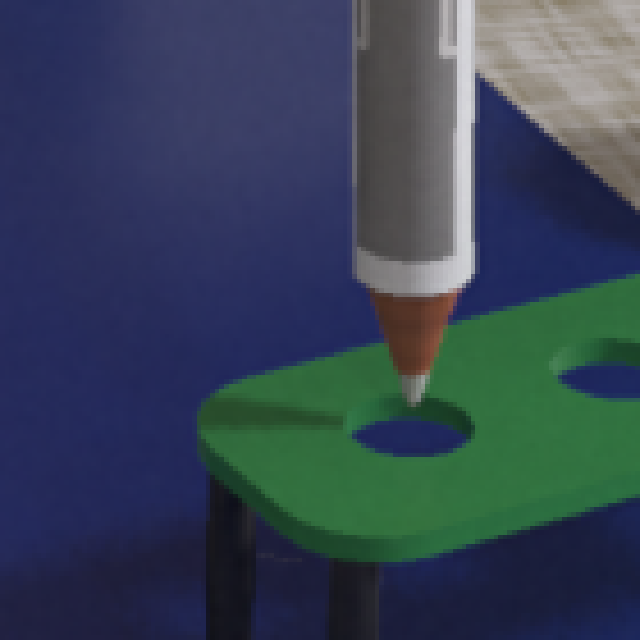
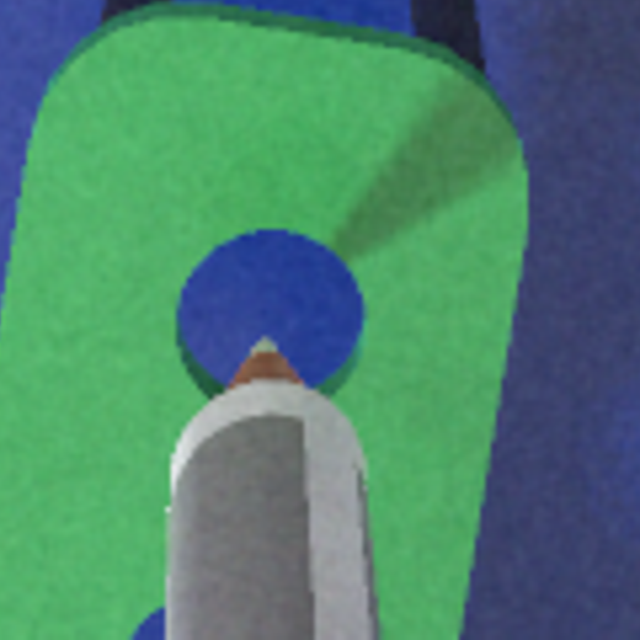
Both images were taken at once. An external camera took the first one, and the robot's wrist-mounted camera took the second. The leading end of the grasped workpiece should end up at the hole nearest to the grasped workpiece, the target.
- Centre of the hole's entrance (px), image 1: (409,425)
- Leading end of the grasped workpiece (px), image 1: (412,401)
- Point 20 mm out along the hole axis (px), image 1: (415,245)
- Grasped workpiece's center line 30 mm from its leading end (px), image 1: (413,122)
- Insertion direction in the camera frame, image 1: [0.01, 0.93, 0.36]
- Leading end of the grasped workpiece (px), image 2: (264,347)
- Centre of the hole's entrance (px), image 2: (271,324)
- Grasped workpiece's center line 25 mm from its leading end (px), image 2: (271,592)
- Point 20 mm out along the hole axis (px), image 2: (262,505)
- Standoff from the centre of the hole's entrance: 2.9 mm
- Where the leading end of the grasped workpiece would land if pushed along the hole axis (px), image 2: (265,324)
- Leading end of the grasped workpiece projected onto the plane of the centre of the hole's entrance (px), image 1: (411,427)
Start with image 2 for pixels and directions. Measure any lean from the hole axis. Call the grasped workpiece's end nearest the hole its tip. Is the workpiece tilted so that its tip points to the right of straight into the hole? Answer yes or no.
no
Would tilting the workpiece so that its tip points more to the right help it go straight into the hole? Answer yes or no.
yes
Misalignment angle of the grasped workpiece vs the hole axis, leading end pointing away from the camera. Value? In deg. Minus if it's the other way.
0
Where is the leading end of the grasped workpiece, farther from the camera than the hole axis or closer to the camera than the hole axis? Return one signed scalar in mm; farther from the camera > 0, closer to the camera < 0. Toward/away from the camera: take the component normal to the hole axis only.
0.0
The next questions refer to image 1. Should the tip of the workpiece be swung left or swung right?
It should be swung left.
